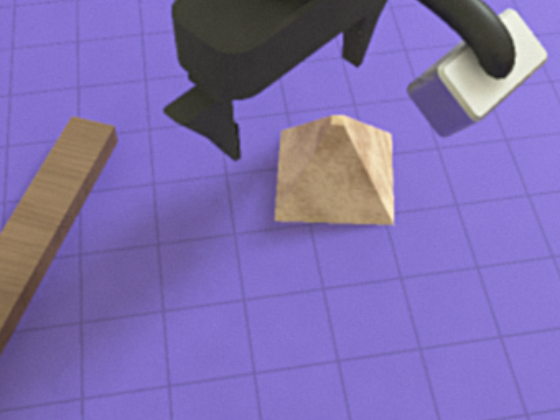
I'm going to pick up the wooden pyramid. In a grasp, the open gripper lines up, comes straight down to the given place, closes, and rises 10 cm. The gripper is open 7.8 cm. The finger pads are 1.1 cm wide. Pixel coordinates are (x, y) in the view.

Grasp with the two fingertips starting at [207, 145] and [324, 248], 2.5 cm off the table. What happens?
The fingers miss it, and close on air.
